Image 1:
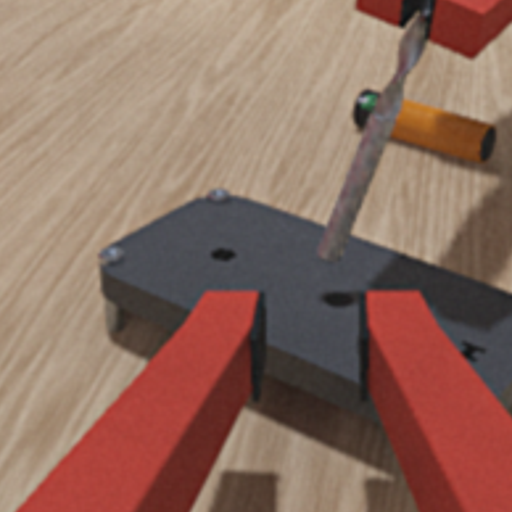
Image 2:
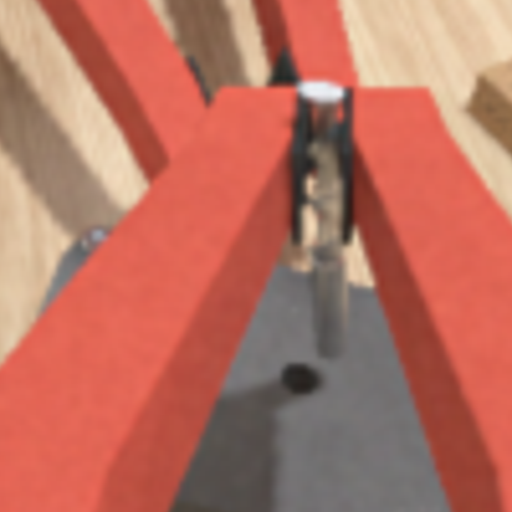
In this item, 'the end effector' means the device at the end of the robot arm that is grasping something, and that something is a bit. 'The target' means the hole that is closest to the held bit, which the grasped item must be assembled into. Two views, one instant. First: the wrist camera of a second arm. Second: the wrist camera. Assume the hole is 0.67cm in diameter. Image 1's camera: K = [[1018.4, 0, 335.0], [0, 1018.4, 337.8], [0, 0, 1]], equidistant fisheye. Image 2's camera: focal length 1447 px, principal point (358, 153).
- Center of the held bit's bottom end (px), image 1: (327, 258)
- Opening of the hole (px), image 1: (338, 299)
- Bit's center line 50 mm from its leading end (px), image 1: (412, 44)
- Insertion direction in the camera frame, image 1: [-0.06, 0.83, 0.56]
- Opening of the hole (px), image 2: (300, 378)
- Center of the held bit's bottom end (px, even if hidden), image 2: (331, 345)
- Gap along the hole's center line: 10 mm
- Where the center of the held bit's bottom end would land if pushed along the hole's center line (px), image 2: (319, 380)
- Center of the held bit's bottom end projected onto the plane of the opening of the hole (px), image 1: (324, 295)
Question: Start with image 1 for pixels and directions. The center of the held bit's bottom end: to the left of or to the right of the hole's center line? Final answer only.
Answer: Left
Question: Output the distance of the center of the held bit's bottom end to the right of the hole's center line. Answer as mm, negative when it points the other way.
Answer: -3
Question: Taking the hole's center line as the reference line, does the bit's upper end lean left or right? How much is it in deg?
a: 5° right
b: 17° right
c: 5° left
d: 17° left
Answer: b
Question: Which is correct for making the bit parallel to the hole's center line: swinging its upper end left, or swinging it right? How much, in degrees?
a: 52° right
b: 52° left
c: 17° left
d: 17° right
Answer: c
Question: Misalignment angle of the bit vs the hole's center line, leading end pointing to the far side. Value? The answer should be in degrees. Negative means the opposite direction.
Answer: -9
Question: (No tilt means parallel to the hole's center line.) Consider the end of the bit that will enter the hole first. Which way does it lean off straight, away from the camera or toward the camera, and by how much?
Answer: Toward the camera, 9°
